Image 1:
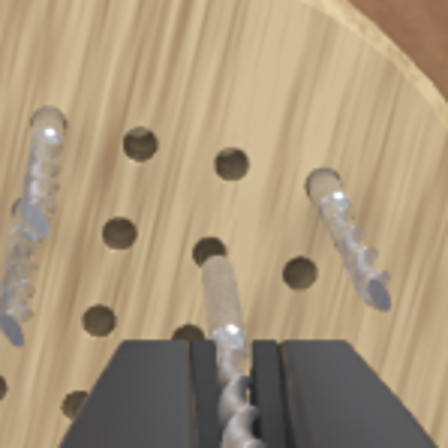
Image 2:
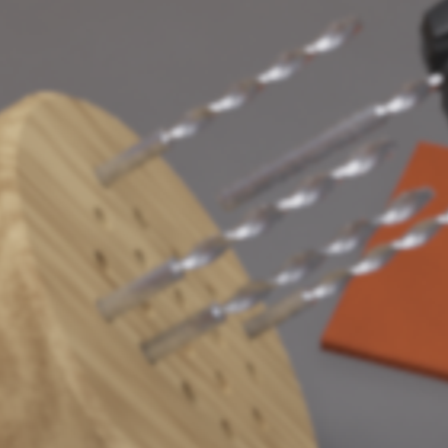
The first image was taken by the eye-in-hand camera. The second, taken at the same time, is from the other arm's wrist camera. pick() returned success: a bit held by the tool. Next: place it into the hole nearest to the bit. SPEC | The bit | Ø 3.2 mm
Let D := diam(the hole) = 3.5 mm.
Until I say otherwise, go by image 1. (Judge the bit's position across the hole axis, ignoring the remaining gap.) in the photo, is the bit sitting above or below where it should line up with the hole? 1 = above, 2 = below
1

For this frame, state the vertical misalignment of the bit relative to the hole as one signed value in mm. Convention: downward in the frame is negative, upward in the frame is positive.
+2.0 mm
